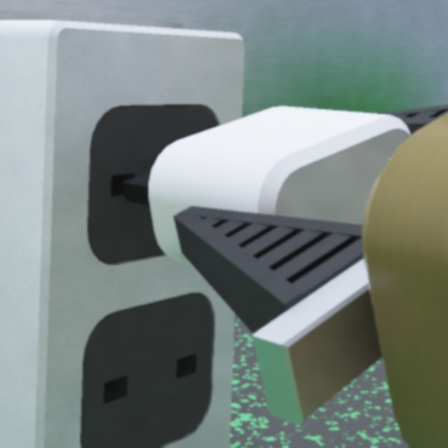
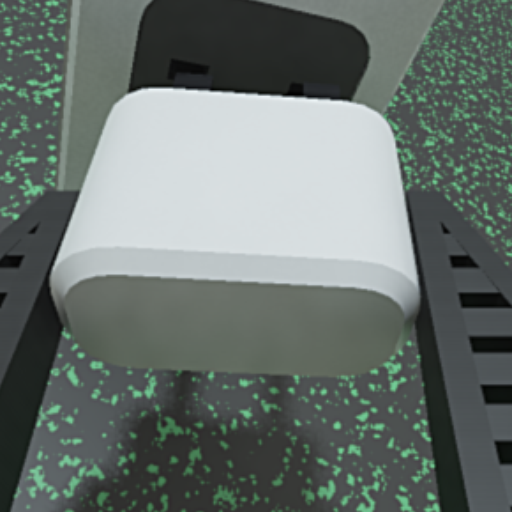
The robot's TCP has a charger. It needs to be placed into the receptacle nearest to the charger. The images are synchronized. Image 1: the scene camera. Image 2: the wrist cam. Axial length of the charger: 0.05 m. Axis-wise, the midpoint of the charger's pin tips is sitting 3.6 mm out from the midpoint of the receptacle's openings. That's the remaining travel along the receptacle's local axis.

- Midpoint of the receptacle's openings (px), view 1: (159, 181)
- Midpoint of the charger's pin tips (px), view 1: (175, 171)
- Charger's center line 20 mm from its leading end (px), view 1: (239, 181)
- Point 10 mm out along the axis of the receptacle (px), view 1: (194, 185)
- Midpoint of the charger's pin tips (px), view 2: (258, 86)
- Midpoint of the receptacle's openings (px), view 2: (248, 83)
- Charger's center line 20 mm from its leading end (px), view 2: (251, 162)
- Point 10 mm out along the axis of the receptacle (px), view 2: (252, 119)
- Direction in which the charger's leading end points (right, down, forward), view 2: [0.00, -0.70, 0.71]
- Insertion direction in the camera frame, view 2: [-0.13, -0.73, 0.67]
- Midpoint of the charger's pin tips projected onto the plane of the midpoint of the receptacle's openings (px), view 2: (256, 74)
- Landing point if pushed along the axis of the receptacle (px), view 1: (162, 169)

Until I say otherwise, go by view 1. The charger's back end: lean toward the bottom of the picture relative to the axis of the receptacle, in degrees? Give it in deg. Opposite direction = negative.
1

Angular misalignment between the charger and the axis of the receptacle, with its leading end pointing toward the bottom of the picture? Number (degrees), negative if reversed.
-1

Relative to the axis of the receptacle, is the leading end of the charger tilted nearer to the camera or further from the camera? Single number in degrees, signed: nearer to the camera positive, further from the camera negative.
-8

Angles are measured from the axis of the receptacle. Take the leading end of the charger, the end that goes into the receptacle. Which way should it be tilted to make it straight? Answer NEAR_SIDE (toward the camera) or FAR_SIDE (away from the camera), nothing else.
NEAR_SIDE

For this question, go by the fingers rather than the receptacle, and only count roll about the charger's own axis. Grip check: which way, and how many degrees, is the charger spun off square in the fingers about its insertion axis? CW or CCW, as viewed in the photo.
CW 5°

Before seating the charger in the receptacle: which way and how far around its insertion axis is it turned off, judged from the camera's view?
counterclockwise 14°

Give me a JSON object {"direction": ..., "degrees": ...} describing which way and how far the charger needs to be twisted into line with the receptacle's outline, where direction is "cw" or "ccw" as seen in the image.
{"direction": "cw", "degrees": 14}

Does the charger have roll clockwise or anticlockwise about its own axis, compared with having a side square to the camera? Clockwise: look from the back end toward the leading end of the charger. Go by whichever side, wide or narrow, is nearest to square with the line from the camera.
Anticlockwise
